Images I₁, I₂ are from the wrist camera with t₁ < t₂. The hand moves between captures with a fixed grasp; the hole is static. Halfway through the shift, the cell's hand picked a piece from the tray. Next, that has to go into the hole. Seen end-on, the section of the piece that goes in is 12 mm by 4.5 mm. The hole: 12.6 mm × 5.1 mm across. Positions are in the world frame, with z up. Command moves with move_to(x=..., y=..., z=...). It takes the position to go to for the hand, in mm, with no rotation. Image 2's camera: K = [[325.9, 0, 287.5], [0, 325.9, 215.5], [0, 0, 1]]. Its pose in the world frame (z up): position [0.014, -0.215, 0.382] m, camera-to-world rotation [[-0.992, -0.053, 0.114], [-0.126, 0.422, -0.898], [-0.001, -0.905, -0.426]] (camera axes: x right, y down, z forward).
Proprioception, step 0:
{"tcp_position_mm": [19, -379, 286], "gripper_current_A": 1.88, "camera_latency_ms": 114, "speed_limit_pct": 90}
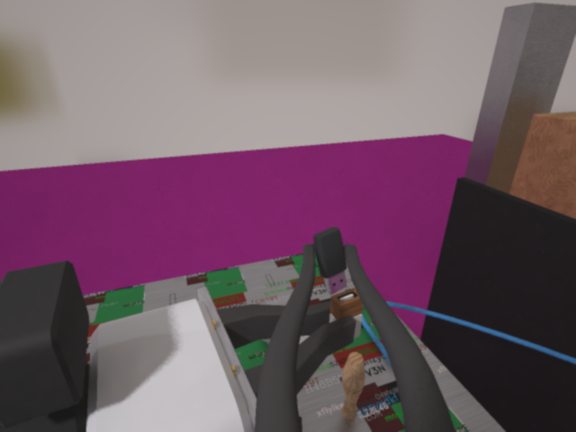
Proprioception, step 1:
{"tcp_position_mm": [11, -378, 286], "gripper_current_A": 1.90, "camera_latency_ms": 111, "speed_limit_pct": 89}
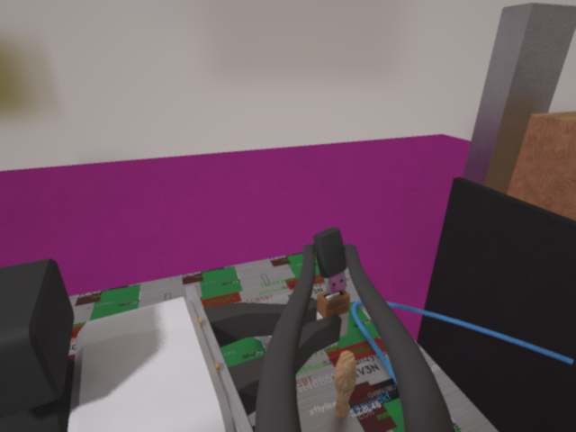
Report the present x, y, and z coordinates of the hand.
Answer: [11, -378, 286]
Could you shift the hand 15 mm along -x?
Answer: move_to(x=-4, y=-378, z=286)
